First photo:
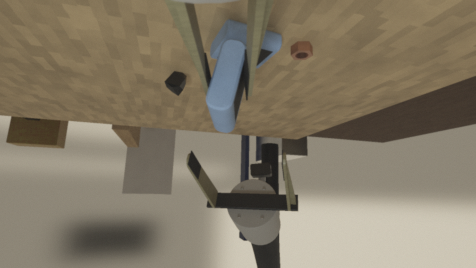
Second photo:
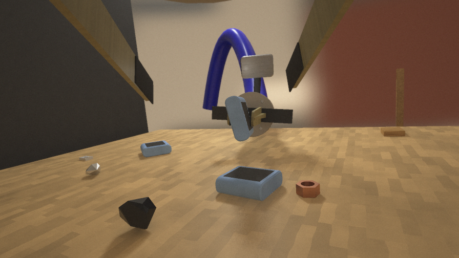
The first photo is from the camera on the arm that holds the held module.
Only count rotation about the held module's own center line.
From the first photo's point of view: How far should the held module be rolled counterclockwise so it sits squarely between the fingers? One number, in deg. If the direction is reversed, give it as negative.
19
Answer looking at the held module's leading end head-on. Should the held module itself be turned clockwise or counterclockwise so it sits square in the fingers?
clockwise
